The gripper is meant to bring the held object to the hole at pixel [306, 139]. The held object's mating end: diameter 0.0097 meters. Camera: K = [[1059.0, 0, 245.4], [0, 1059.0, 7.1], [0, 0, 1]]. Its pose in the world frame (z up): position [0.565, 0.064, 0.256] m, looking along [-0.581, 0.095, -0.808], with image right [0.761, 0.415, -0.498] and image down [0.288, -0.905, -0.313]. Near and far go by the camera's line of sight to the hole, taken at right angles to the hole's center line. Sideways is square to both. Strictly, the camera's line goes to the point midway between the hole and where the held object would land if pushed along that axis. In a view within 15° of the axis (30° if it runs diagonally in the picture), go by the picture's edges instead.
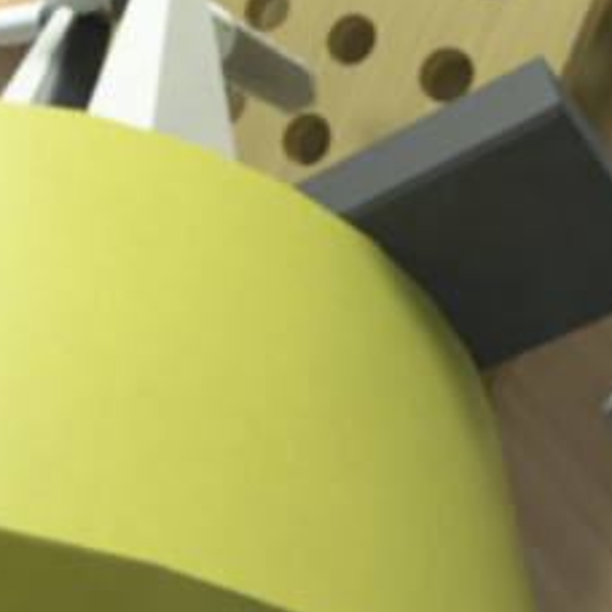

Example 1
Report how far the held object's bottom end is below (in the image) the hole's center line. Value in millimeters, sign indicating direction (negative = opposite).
-6.9
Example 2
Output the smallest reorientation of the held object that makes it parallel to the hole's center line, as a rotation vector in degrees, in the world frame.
[1, 0, 0]
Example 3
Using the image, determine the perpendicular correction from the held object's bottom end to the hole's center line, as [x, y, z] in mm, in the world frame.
[-4.0, -6.7, 0.0]
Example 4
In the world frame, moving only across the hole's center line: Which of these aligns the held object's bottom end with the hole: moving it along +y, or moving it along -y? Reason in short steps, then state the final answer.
Move toward the bottom of the picture ≈ 6.9 mm, along [-0.05, -1.00, 0.00]
Move to the far side ≈ 3.7 mm, along [-1.00, 0.05, 0.00]
y: 6.9 × -1.0 + 3.7 × 0.05 = -6.7 mm
So: -y
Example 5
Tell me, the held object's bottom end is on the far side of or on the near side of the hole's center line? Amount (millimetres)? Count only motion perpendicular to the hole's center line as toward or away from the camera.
near side, 3.7 mm
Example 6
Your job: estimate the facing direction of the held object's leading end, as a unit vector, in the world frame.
[0.01, -0.02, -1.00]
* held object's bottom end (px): (314, 101)
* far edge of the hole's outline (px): (285, 128)
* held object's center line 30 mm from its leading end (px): (229, 51)
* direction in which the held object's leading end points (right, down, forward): [0.50, 0.33, 0.80]
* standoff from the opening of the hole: 10.0 mm
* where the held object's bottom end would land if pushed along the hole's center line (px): (338, 114)
